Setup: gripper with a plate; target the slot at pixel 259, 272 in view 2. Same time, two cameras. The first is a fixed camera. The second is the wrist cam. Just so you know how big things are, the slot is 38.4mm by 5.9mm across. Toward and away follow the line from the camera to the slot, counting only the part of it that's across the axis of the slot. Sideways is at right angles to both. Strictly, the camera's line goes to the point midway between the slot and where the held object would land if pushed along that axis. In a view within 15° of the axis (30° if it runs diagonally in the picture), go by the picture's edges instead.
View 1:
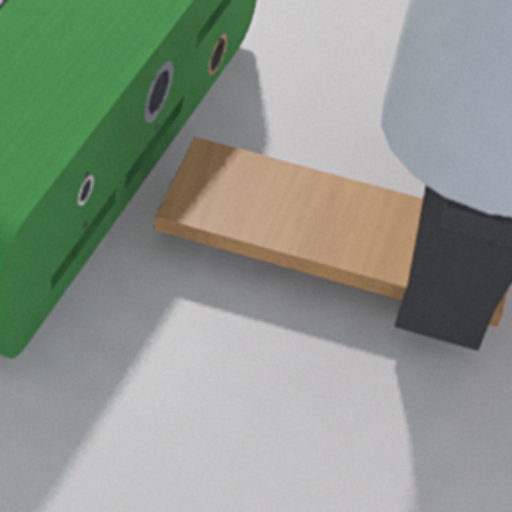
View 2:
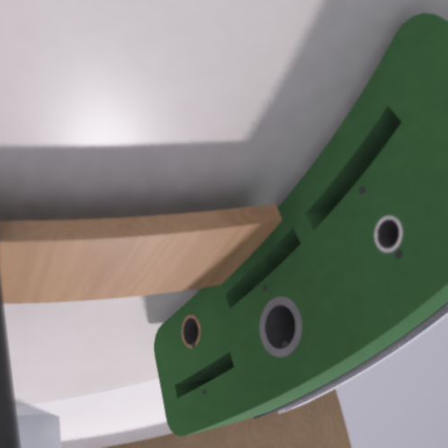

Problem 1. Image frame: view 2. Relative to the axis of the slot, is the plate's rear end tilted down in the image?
Yes
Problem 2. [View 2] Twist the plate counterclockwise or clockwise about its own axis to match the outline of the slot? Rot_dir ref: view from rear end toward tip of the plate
Counterclockwise
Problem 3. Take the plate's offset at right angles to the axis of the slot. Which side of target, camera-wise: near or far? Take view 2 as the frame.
Near.
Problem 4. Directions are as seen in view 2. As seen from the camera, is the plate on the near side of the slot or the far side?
near
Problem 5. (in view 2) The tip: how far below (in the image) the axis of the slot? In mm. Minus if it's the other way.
-7.5
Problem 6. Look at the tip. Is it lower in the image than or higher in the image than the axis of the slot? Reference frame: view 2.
Higher
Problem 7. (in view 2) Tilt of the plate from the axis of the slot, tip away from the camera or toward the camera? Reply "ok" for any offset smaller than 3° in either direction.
Toward
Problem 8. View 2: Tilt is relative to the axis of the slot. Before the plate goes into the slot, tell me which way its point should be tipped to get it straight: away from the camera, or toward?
Away
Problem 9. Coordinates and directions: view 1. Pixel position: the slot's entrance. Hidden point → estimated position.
(154, 141)
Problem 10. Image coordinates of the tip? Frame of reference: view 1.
(174, 181)
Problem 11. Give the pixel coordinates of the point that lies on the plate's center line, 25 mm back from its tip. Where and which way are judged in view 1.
(256, 204)
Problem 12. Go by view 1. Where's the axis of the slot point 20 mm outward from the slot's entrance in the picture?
(216, 164)
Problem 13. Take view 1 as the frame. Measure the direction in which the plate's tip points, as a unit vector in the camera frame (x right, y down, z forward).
[-0.94, -0.29, 0.19]
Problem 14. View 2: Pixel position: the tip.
(246, 248)
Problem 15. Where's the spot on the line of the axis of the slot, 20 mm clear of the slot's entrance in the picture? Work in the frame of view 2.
(210, 277)
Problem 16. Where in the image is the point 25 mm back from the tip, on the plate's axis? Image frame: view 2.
(171, 258)
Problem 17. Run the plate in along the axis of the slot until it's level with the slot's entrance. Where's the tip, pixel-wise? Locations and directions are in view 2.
(272, 246)
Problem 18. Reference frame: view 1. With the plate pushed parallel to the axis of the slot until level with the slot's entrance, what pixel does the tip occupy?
(140, 168)
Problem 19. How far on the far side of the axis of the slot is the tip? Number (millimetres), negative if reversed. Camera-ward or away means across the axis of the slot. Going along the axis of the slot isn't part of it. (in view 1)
-3.6
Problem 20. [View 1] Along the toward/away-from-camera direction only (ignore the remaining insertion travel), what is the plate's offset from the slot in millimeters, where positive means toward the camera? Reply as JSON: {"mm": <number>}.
{"mm": 3.6}
